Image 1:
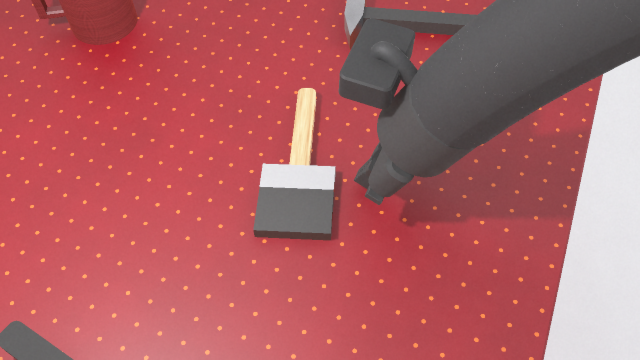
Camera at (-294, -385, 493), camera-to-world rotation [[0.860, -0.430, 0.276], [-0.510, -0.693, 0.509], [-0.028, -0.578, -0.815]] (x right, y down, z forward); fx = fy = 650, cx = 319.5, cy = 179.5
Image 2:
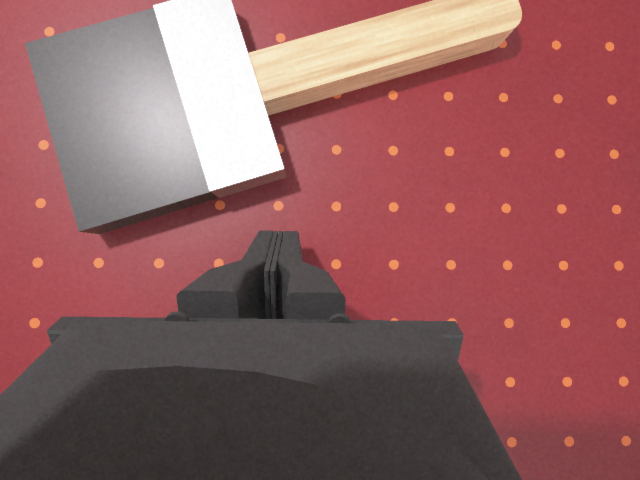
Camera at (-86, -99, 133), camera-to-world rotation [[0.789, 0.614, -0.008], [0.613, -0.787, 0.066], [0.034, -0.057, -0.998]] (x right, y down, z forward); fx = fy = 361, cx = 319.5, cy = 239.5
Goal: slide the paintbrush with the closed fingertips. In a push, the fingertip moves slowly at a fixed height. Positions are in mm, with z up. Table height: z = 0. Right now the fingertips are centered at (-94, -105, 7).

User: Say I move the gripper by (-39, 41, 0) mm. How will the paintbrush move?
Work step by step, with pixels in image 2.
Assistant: The push goes from (278, 260) to (265, 102).
In image 2, it goes mostly up.
The center of mass is at (235, 91).
The push's line passes right of the center of mass.
Pushing up, right of the center of mass, turns it counterclockwise.
Answer: It slides, and turns counterclockwise by about 10° (seen from above).
